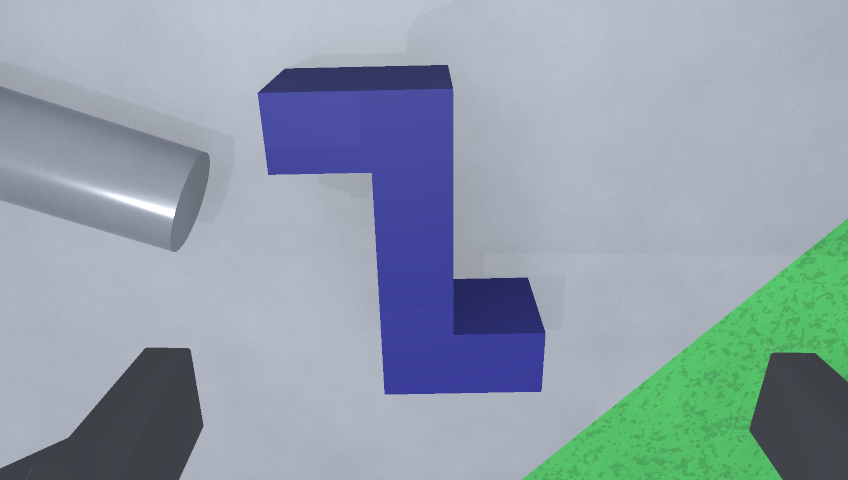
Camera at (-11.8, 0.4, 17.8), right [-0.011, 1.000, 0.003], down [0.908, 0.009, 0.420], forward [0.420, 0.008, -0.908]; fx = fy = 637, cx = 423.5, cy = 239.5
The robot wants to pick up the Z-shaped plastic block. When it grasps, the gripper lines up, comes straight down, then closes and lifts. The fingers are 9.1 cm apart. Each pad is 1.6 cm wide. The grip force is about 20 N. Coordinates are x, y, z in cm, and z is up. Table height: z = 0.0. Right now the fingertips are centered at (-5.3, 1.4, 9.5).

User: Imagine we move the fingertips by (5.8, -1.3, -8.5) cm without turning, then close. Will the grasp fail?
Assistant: Yes.
